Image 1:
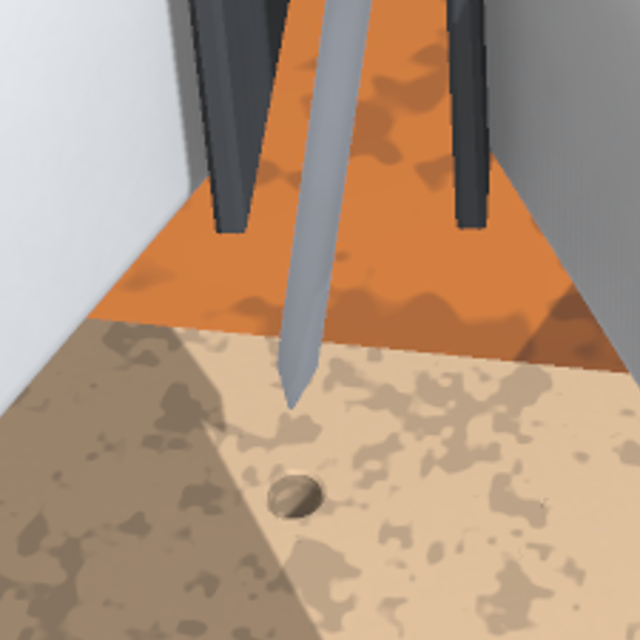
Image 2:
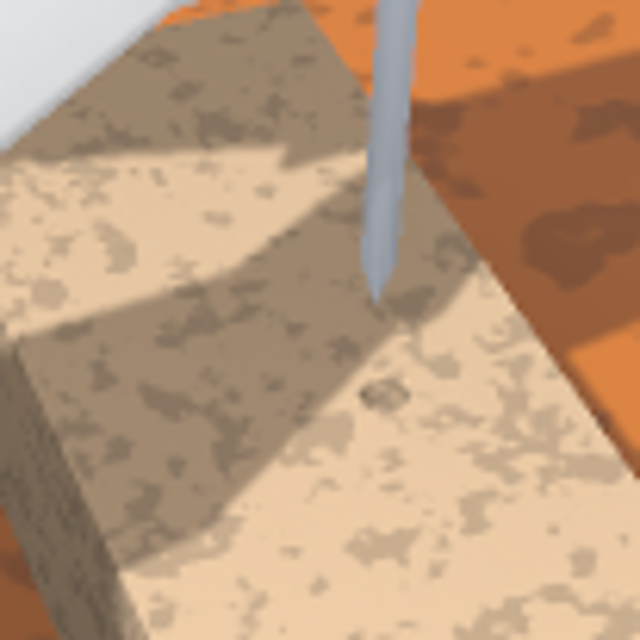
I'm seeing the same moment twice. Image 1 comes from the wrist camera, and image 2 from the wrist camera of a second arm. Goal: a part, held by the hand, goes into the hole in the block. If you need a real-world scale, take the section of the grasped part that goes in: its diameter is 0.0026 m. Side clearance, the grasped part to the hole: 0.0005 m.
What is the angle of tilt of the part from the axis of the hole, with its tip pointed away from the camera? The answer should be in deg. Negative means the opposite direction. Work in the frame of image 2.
5.8
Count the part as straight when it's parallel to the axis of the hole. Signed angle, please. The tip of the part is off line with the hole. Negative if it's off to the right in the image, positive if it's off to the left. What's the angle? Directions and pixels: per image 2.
3.5°
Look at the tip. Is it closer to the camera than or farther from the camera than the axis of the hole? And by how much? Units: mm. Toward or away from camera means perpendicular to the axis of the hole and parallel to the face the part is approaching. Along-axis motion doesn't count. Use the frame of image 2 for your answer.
0.4 mm closer
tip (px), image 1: (291, 406)
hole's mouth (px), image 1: (294, 493)
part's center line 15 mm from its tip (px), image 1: (315, 235)
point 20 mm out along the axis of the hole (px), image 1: (288, 274)
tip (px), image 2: (375, 299)
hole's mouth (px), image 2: (385, 391)
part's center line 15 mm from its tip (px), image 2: (387, 139)
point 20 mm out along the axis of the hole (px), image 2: (383, 171)
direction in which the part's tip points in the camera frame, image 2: [-0.07, 0.62, 0.78]
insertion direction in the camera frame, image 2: [0.00, 0.70, 0.71]
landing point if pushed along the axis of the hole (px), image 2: (376, 395)
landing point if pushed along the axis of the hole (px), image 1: (294, 503)
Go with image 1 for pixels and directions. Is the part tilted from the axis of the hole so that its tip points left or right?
left
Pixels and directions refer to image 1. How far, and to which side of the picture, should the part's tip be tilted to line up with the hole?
6.8° to the right
